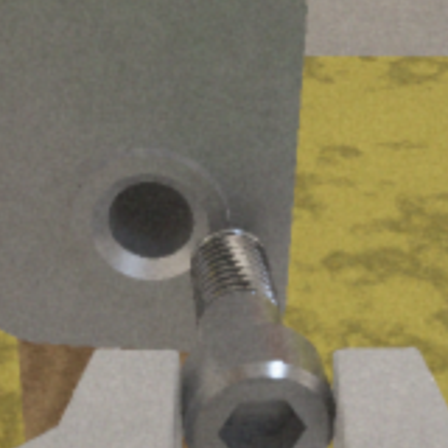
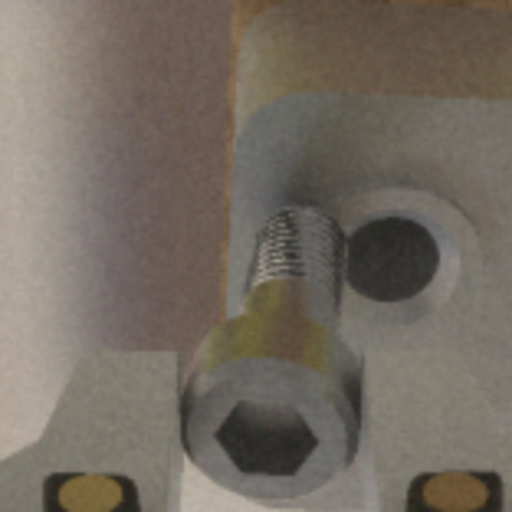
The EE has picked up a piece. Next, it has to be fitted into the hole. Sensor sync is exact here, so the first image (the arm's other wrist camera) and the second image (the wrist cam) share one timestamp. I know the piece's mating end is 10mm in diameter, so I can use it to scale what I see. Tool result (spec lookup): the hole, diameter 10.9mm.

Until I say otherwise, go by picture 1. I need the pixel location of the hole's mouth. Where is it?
(149, 228)
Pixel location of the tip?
(228, 261)
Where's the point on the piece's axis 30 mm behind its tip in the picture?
(256, 404)
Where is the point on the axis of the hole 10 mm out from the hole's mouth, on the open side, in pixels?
(142, 268)
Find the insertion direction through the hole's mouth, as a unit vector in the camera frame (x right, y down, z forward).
[-0.07, -0.33, 0.94]
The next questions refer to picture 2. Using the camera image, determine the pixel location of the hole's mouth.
(391, 269)
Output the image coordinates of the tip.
(302, 244)
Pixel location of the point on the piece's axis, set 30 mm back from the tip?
(272, 408)
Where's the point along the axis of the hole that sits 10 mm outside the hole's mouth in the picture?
(400, 318)
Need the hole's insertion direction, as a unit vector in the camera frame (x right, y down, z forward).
[-0.07, -0.33, 0.94]
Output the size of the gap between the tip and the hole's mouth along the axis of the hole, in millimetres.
1 mm
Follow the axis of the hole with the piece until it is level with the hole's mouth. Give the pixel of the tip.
(301, 238)
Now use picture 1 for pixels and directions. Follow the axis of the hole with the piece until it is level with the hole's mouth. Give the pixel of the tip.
(228, 256)
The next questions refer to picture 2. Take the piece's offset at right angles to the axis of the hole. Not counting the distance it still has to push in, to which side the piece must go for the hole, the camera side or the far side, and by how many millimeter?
To the far side, 5 mm.
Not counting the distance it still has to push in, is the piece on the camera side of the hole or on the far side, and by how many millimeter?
On the camera side, 5 mm.
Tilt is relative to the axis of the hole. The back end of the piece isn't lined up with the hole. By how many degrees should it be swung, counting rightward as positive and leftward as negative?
+6°
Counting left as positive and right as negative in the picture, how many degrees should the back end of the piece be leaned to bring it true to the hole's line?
-6°
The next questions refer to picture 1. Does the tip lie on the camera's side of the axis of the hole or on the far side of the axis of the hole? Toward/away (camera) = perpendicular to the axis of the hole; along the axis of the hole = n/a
far side
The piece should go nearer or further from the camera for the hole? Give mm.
Nearer, 3 mm.
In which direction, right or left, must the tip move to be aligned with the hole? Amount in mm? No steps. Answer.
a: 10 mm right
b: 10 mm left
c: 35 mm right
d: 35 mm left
b
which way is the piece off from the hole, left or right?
right
